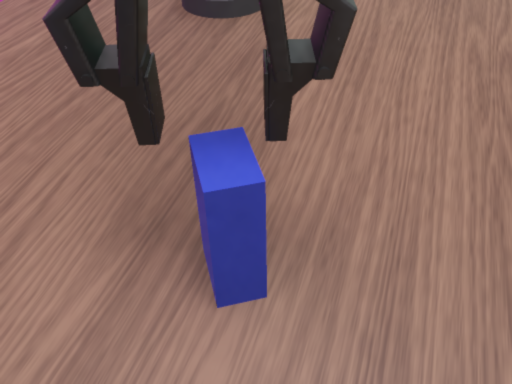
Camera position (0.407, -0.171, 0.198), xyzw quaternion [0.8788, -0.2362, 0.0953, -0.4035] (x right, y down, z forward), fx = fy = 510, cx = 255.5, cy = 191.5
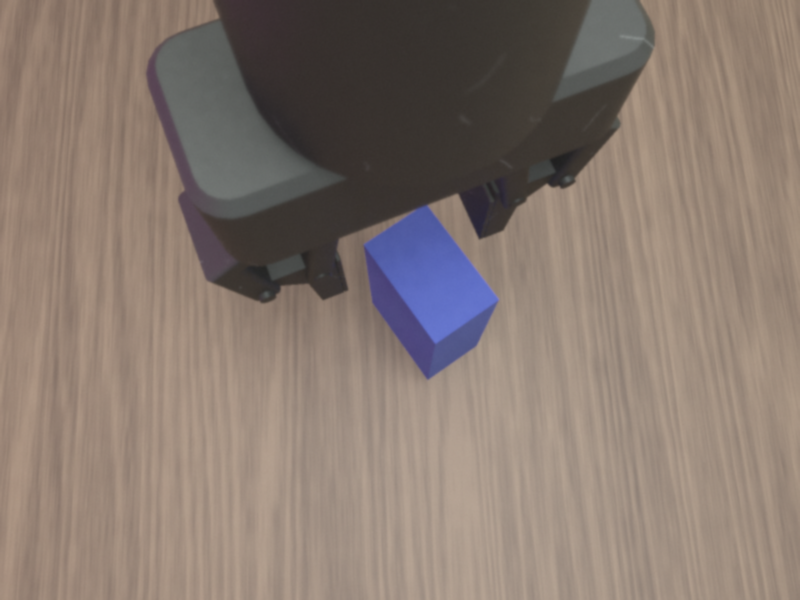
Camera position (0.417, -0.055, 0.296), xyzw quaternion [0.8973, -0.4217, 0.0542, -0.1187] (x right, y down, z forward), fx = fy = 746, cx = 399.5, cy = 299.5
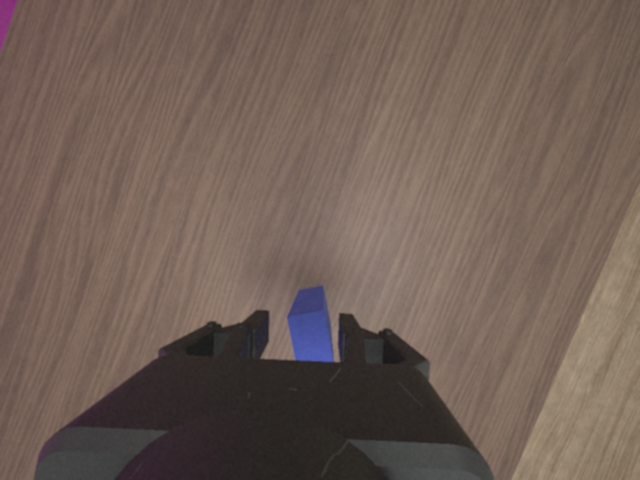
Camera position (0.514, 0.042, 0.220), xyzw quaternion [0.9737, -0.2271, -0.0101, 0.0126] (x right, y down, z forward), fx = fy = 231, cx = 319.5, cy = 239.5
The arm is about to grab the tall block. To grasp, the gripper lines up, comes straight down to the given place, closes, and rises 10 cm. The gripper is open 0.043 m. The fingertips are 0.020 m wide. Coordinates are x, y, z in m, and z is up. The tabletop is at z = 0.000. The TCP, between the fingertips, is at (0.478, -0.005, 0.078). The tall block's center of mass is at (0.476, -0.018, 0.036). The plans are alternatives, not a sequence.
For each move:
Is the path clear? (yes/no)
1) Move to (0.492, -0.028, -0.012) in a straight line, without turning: no
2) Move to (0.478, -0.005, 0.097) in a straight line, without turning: yes
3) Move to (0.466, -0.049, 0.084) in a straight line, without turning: yes
